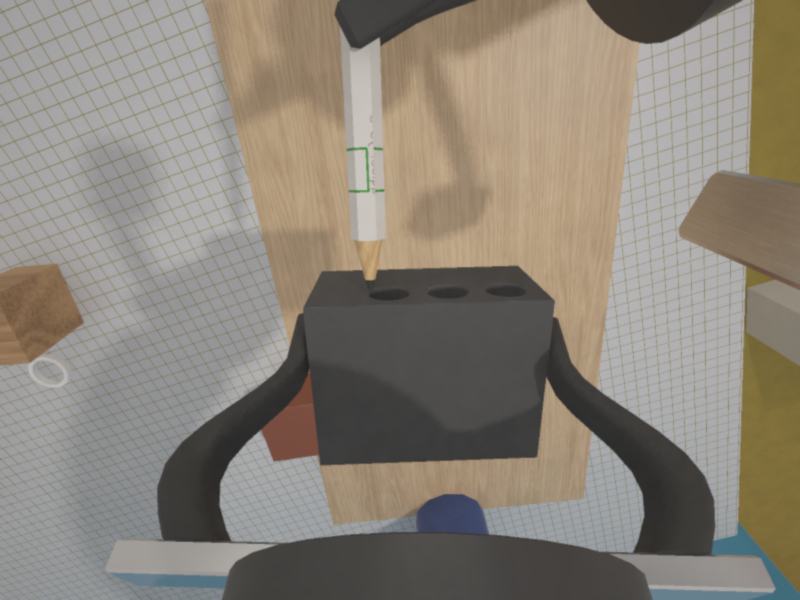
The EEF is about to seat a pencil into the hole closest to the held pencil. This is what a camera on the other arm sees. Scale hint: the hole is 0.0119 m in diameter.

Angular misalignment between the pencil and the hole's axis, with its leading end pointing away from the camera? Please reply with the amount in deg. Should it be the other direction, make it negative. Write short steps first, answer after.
If it were straight, the pencil would be seen about 71° from end-on
It's seen about 75° from end-on
Its back end leans 75 - 71 = 4° away from the camera, so its leading end points toward the camera
So: -4
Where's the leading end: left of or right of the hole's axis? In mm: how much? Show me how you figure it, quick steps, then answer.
Leading end at [370, 291], hole at [389, 292]
Gap along the axis ≈ 0.5 mm
Pushed straight in, it lands at [370, 293]
Its miss has a component of 18.3 px left
Scale that way ≈ 3.39 px/mm
Offset = 18.3 / 3.39 = 5.4 mm
So: left, 5.4 mm
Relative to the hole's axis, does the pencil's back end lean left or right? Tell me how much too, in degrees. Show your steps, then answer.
Leading end at [370, 291]
50 mm back along its center line: [363, 107]
If it were straight, that would be at [361, 105]
The difference has a component of 1.0 px right
At about 3.89 px/mm, that's 1.0 / 3.89 = 0.3 mm
Its back end leans asin(0.3 / 50) = 0° that way
So: 0 degrees
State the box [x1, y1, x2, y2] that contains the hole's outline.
[369, 286, 409, 299]
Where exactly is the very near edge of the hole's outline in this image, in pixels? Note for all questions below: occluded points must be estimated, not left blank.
[389, 299]
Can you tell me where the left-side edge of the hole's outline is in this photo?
[368, 293]
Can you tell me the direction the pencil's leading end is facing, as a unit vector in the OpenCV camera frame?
[0.02, 0.96, 0.28]
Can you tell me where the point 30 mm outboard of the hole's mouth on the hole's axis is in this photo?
[385, 188]
